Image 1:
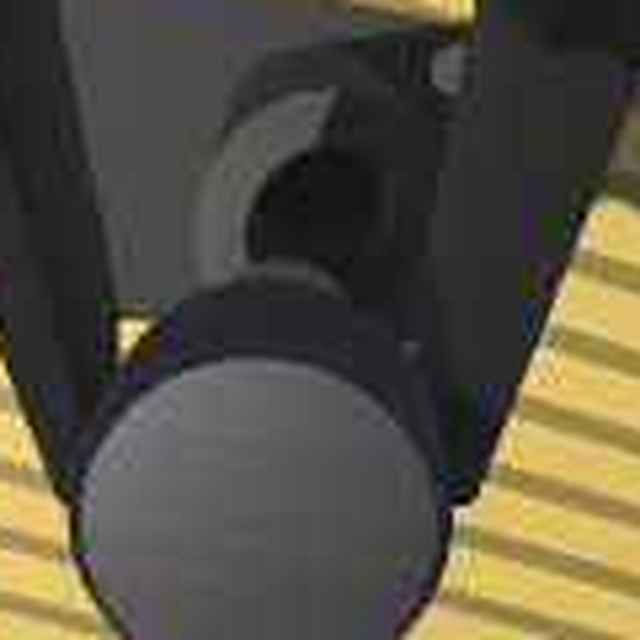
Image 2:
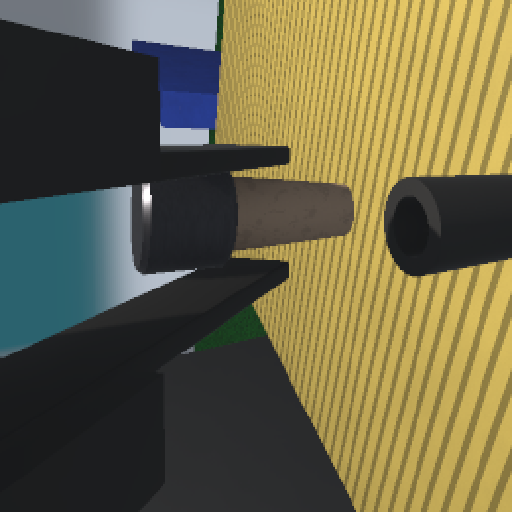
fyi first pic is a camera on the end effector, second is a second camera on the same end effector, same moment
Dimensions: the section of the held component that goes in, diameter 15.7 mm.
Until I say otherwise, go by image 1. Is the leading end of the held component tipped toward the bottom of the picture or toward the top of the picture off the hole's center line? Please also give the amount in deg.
0°
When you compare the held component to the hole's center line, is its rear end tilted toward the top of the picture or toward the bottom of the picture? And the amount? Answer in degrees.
0°
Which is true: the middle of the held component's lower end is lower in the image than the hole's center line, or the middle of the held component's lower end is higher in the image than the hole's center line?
Lower
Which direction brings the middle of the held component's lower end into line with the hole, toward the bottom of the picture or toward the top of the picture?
Up
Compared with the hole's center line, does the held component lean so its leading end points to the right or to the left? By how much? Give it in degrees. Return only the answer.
2° right
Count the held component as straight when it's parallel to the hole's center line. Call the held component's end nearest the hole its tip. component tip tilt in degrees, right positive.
2
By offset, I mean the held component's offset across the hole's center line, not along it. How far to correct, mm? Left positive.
-4.9 mm
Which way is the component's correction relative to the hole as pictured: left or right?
Right
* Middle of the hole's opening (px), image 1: [330, 237]
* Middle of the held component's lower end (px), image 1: [281, 336]
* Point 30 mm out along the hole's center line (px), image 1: [347, 311]
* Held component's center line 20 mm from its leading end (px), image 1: [272, 406]
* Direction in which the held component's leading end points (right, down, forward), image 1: [0.04, -0.47, 0.88]
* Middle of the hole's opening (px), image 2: [410, 226]
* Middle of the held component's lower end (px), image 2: [342, 209]
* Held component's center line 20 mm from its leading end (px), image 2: [261, 212]
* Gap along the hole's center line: 17.4 mm
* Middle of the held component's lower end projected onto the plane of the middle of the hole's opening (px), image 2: [399, 205]
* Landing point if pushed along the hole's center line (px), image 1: [279, 290]
